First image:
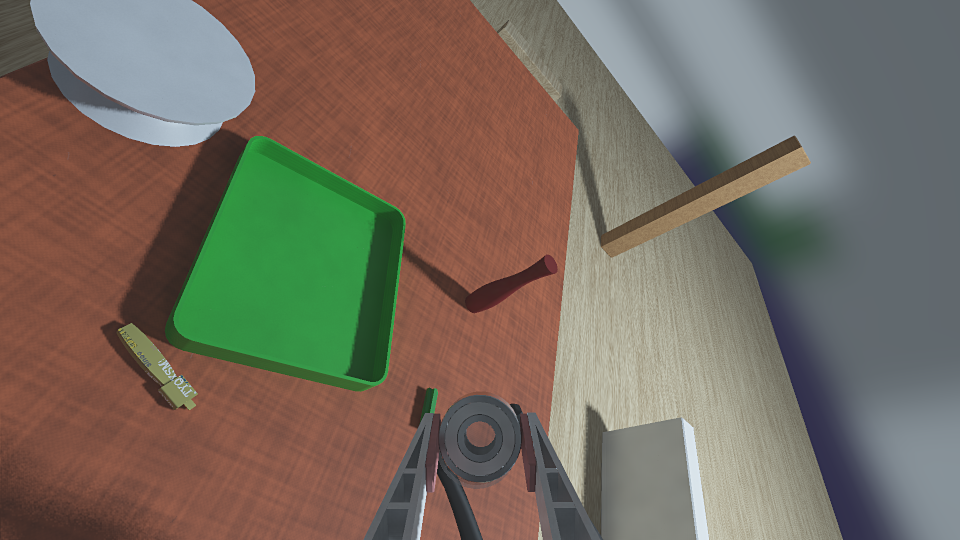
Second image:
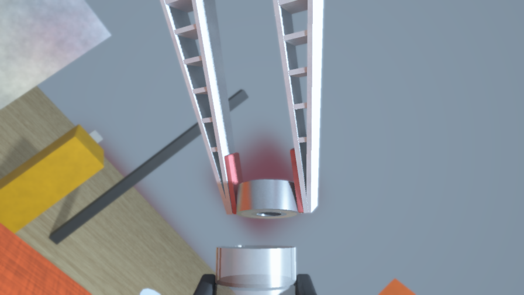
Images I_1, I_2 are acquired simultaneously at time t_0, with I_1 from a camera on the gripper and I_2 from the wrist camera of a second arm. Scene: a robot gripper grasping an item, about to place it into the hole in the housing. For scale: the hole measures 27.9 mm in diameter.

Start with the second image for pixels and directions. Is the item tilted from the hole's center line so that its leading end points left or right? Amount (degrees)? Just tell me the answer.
0 deg
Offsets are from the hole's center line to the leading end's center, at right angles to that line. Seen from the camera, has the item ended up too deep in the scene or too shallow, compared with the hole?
Too deep
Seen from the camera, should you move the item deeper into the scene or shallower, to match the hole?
Shallower
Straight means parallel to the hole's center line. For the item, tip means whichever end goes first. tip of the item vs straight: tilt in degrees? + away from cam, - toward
-6°
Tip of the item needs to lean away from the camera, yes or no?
Yes
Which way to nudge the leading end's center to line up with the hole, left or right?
Left
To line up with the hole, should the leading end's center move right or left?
Left
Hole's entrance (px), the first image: (476, 447)
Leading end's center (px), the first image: (480, 431)
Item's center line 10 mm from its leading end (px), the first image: (480, 437)
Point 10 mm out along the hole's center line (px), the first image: (476, 456)
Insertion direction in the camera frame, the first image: [0.00, 0.08, 1.00]
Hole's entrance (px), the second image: (256, 246)
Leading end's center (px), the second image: (268, 214)
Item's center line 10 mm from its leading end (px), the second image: (269, 190)
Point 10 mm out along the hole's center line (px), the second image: (256, 220)
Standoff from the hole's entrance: 12.9 mm
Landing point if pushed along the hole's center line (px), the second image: (269, 245)
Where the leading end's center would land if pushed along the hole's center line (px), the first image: (480, 421)
